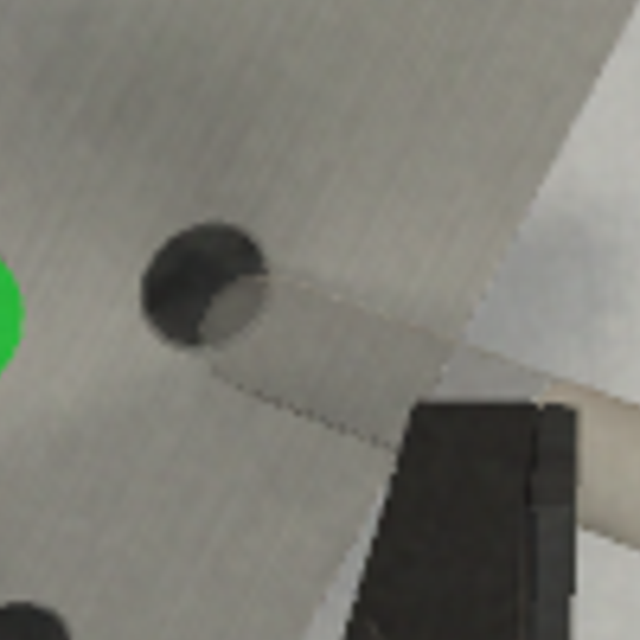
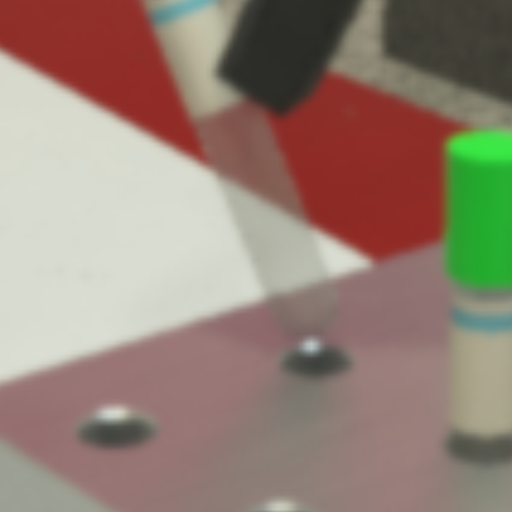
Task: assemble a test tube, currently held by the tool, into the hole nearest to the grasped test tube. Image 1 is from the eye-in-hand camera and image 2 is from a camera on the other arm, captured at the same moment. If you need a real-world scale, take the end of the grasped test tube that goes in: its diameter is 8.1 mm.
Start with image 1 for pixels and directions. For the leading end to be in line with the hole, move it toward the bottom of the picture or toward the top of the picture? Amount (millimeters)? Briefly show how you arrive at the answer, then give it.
Leading end at (223, 319), hole at (208, 288)
Gap along the axis ≈ 2.4 mm
Pushed straight in, it lands at (212, 306)
Its miss has a component of 19.1 px toward the bottom of the picture
Scale that way ≈ 13.77 px/mm
Offset = 19.1 / 13.77 = 1.4 mm
Final answer: Up, 1.4 mm
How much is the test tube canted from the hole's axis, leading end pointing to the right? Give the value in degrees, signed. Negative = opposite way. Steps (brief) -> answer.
Leading end at (223, 319)
30 mm back along its center line: (553, 445)
If it were straight, that would be at (374, 497)
The difference has a component of 200.0 px to the right
At about 15.89 px/mm, that's 200.0 / 15.89 = 12.6 mm
Its tail end leans asin(12.6 / 30) = 25° that way, so its leading end points to the left
Final answer: -25
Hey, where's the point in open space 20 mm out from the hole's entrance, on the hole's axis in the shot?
(302, 398)
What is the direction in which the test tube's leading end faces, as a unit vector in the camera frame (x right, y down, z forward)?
[-0.79, -0.20, 0.58]
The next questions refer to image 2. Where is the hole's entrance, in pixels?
(316, 360)
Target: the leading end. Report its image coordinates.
(318, 336)
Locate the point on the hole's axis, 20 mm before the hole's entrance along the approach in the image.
(318, 200)
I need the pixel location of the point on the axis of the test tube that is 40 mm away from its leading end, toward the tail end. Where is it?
(191, 27)
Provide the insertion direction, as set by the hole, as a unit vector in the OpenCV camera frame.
[-0.02, 0.98, 0.18]
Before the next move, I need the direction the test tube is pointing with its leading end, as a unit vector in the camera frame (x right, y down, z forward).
[0.38, 0.92, 0.03]
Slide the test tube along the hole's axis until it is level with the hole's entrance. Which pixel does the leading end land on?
(318, 355)
